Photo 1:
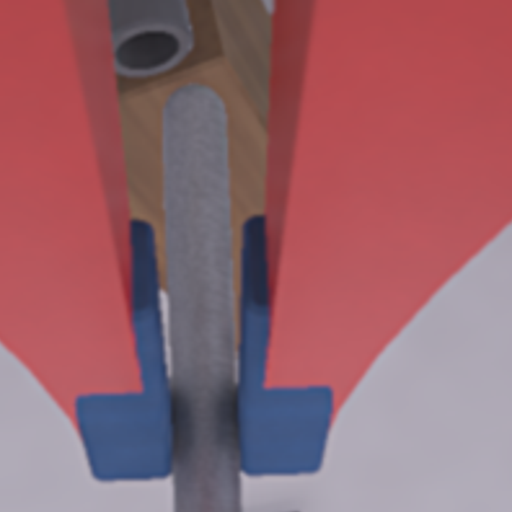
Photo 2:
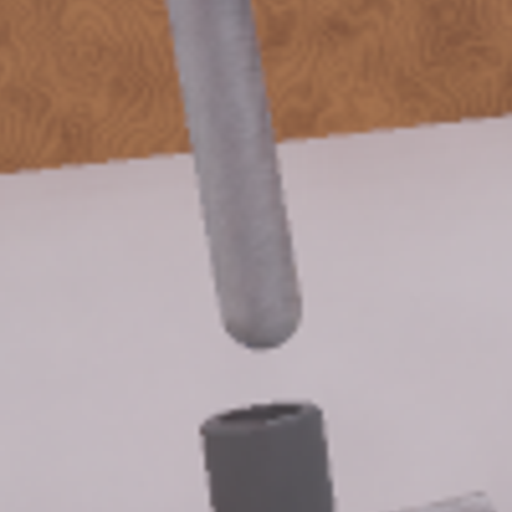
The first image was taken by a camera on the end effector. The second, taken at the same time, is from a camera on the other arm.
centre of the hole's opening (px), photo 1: (147, 50)
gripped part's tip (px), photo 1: (193, 89)
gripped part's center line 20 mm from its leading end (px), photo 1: (199, 268)
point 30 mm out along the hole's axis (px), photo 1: (206, 313)
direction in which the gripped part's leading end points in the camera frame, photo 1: [-0.03, -0.96, 0.28]
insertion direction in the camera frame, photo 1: [-0.20, -0.94, 0.26]
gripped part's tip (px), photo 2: (267, 349)
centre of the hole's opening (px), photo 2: (260, 414)
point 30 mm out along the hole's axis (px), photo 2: (210, 38)
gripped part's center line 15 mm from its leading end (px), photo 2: (235, 160)
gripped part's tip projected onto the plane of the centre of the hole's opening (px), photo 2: (277, 419)
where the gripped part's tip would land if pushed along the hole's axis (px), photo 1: (182, 42)
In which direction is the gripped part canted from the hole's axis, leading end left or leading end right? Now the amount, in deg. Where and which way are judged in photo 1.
10° right
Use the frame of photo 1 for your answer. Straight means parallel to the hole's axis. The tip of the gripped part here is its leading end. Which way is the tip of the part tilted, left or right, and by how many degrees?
Right, 10 degrees
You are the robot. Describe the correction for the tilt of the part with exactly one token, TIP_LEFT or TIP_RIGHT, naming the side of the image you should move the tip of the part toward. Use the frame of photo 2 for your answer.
TIP_LEFT
